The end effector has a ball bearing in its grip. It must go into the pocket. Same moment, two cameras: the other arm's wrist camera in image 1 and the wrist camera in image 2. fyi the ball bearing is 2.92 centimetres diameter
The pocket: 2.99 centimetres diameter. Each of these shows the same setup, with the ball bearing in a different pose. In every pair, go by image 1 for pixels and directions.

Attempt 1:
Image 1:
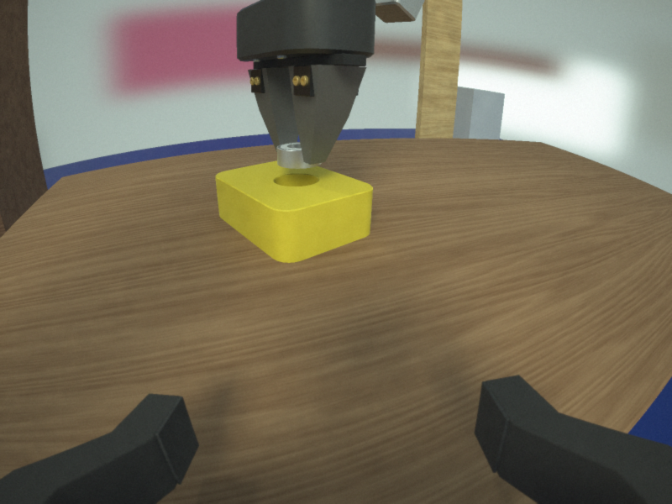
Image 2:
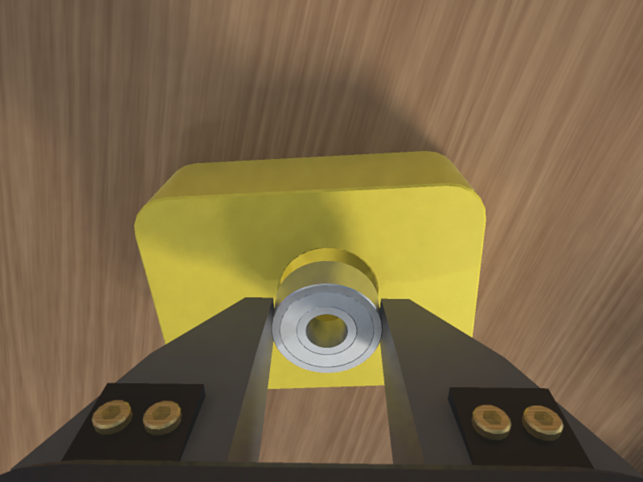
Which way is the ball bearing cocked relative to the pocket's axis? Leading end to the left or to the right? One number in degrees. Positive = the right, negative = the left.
0
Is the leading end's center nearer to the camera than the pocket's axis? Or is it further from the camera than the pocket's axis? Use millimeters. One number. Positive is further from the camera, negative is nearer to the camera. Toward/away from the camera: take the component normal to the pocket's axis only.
2
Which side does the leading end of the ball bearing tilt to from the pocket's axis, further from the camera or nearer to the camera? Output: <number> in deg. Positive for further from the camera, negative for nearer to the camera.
0
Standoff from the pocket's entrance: 11 mm

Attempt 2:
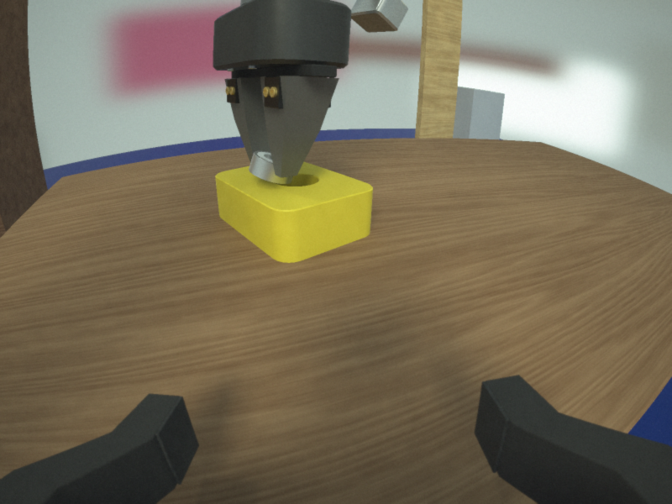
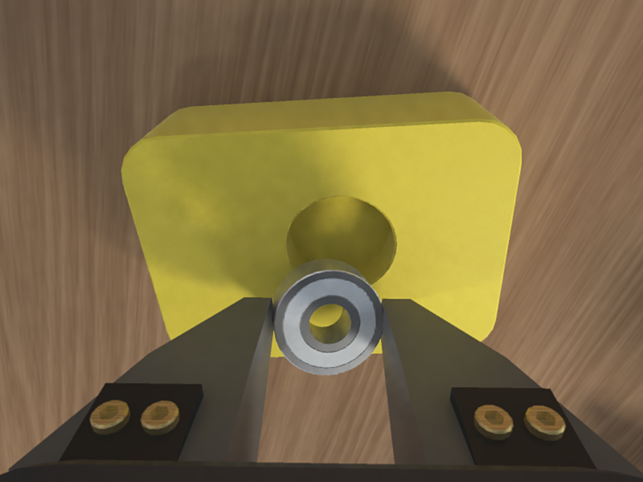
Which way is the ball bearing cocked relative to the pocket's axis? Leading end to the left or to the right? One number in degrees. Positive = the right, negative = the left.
-20
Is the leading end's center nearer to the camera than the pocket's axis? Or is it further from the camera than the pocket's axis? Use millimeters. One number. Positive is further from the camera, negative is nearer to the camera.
-4
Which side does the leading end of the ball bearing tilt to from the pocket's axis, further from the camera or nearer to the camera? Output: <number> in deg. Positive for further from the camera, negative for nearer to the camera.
0
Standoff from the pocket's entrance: 5 mm

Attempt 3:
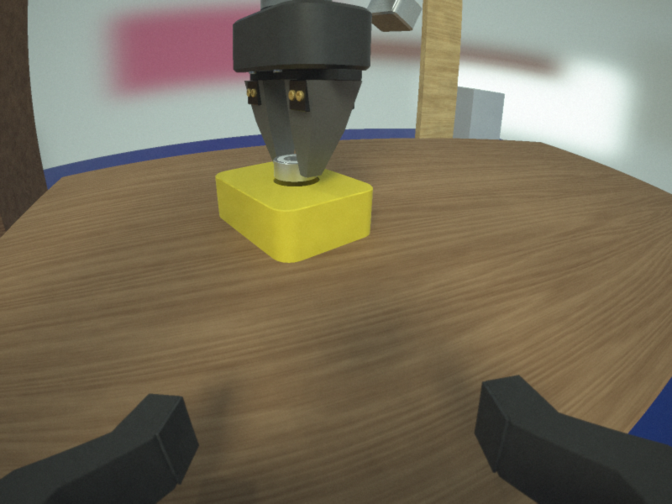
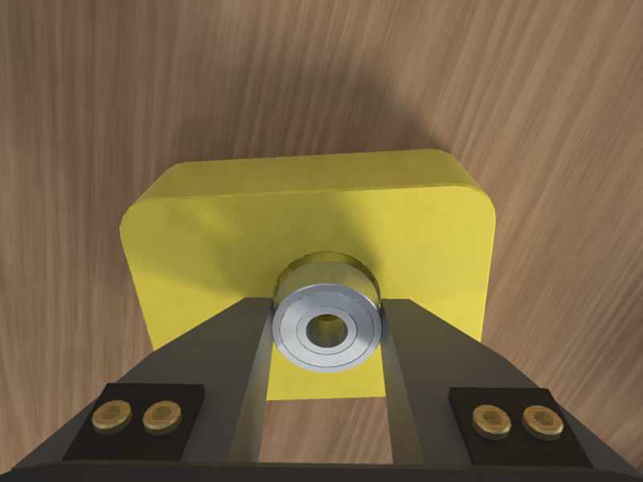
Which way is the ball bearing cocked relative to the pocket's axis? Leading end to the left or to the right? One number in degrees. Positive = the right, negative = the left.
0
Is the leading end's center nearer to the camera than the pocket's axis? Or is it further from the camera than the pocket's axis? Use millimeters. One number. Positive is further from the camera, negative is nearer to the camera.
0
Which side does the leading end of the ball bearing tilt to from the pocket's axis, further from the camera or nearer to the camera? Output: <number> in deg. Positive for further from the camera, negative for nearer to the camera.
0
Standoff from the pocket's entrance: 3 mm

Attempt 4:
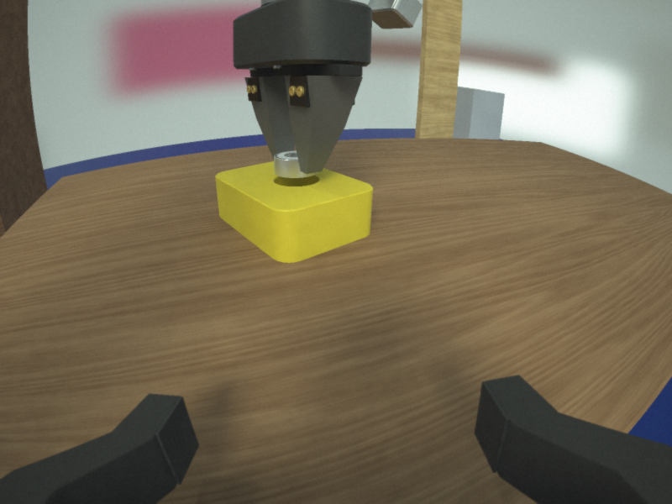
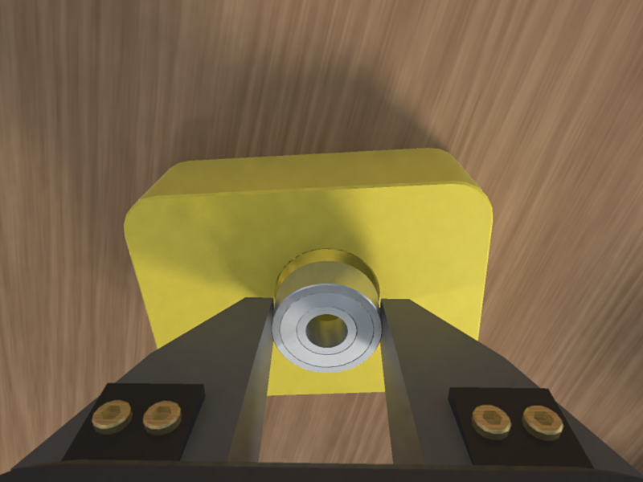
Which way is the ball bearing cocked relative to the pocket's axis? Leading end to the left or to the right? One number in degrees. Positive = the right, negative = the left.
0
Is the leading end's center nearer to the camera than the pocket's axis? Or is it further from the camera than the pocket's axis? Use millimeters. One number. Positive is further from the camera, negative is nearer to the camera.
0
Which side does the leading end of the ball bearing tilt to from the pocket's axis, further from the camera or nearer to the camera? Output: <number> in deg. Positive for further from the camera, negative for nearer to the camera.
0
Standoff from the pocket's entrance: 5 mm

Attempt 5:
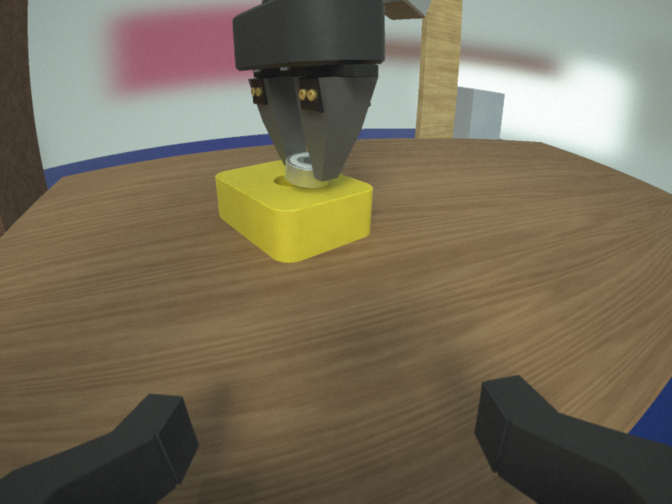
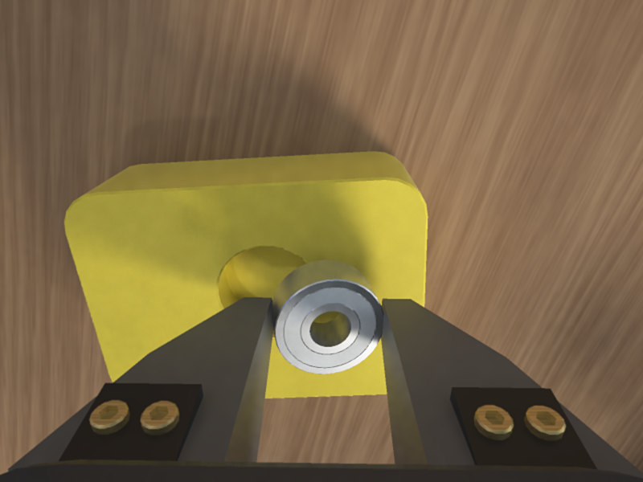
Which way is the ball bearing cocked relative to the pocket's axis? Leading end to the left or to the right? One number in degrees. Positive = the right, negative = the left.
-6
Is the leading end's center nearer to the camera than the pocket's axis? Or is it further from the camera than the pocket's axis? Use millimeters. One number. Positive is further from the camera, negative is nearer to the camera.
-14
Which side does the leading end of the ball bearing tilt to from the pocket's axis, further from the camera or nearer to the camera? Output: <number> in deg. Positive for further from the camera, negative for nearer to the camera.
9
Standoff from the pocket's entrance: 5 mm

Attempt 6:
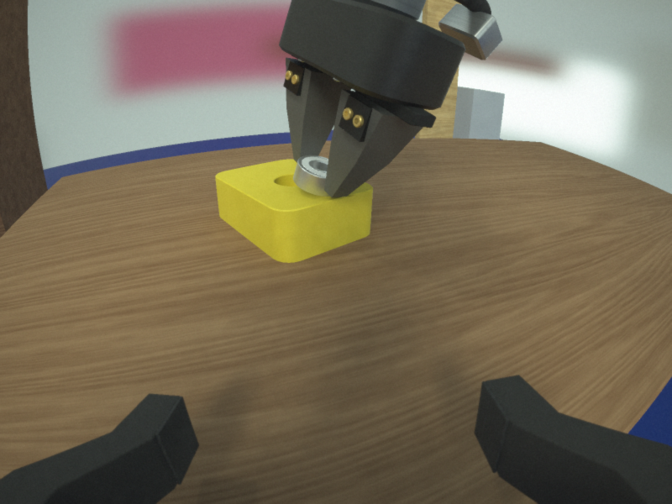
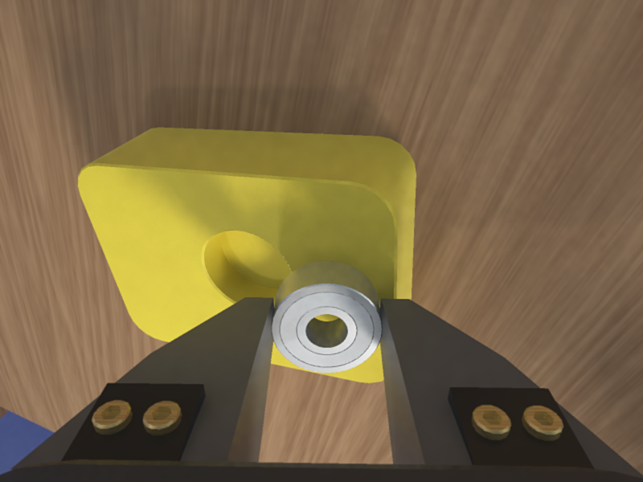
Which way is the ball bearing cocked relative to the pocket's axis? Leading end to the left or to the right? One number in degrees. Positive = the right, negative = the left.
-15
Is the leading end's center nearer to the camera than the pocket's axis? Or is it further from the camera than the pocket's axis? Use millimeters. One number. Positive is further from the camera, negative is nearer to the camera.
-24
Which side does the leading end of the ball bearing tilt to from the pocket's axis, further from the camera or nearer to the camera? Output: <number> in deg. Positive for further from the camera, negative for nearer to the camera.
11
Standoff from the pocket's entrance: 5 mm
